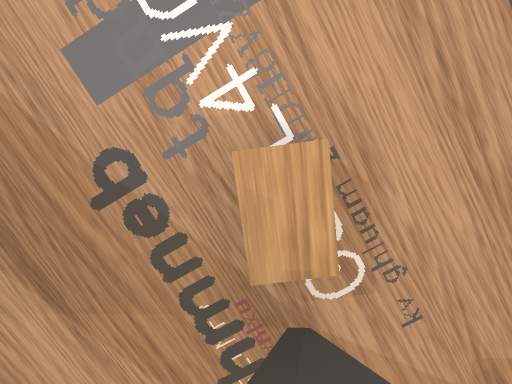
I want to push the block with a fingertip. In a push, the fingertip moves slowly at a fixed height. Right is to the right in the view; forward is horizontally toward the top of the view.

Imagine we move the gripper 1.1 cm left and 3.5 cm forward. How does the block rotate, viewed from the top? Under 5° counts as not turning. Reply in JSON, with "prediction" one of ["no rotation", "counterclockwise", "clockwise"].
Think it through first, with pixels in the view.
The push goes from (298, 335) to (269, 249).
In the view, it goes mostly up.
The center of mass is at (284, 209).
The push's line passes left of the center of mass.
Pushing up, left of the center of mass, turns it clockwise.
Answer: {"prediction": "clockwise"}

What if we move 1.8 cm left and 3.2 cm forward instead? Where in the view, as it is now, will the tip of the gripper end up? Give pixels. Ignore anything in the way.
(250, 257)
